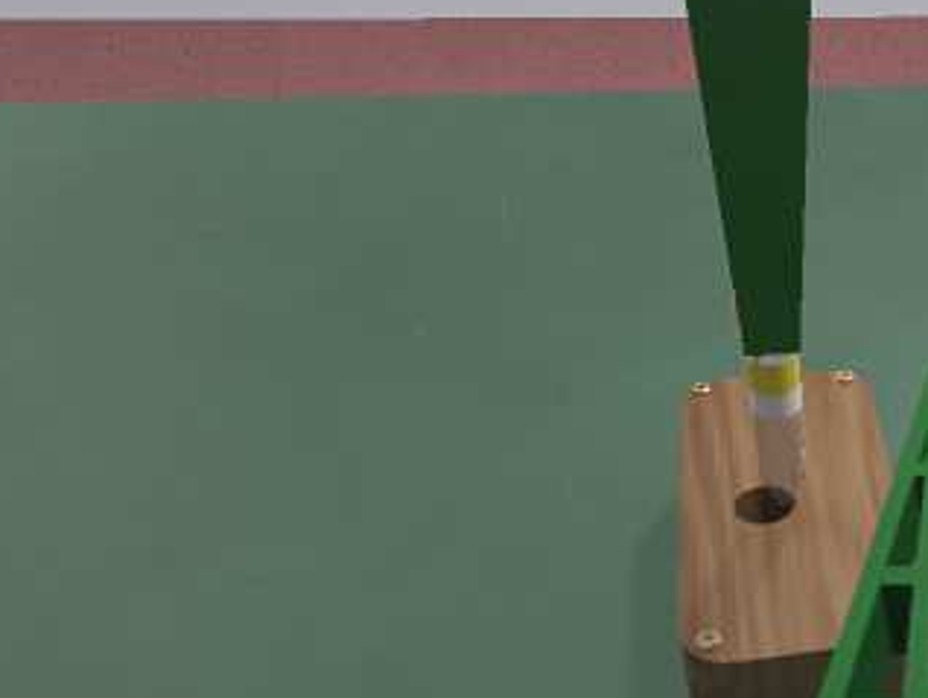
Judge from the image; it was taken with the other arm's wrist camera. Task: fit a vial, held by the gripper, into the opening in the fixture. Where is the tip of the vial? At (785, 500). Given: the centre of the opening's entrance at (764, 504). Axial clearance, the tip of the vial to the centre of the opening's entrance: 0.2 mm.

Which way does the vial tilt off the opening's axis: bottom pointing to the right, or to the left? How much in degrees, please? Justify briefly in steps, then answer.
Bottom at (785, 500)
30 mm back along its center line: (774, 389)
If it were straight, that would be at (776, 384)
The difference has a component of 2.1 px to the left
At about 5.07 px/mm, that's 2.1 / 5.07 = 0.4 mm
Its top leans asin(0.4 / 30) = 1° that way, so its bottom points to the right
=> 1° right
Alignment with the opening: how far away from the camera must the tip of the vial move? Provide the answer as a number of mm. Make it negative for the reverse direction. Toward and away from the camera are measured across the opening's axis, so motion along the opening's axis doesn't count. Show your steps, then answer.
Bottom at (785, 500), opening at (764, 504)
Gap along the axis ≈ 0.2 mm
Pushed straight in, it lands at (785, 501)
Its miss has a component of 1.1 px further from the camera
Scale that way ≈ 2.87 px/mm
Offset = 1.1 / 2.87 = 0.4 mm
=> -0.4
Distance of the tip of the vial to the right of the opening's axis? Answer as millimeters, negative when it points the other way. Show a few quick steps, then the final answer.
Bottom at (785, 500), opening at (764, 504)
Gap along the axis ≈ 0.2 mm
Pushed straight in, it lands at (785, 501)
Its miss has a component of 20.9 px to the right
Scale that way ≈ 4.69 px/mm
Offset = 20.9 / 4.69 = 4.5 mm
=> 4.5
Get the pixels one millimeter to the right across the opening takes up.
4.7
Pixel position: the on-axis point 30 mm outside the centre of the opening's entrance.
(754, 388)
